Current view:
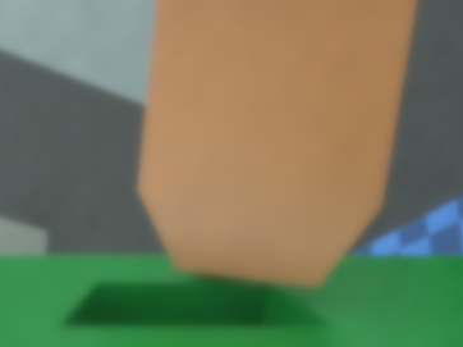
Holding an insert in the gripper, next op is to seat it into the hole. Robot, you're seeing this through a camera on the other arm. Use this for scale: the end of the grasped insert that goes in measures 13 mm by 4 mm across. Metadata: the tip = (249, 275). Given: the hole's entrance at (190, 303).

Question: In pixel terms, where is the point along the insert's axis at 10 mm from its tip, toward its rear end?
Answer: (273, 91)
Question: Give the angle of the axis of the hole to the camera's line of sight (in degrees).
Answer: 62
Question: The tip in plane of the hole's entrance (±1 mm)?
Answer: yes
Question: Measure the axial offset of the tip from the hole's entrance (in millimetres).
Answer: 0.8
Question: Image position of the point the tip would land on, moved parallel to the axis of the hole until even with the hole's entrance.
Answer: (247, 287)
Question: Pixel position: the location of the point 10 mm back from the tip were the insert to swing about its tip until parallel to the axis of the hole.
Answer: (278, 96)
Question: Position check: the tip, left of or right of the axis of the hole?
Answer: right
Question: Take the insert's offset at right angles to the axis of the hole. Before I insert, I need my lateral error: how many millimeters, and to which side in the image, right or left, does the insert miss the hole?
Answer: 3.0 mm, right
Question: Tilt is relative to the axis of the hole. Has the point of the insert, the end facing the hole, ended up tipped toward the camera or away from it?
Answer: Toward the camera
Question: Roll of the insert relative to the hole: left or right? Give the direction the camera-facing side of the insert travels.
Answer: left
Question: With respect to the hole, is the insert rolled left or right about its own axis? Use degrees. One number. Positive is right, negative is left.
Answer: -28
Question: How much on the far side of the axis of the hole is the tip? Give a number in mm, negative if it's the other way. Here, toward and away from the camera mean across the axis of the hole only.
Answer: +2.7
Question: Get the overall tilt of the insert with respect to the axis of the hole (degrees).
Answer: 20
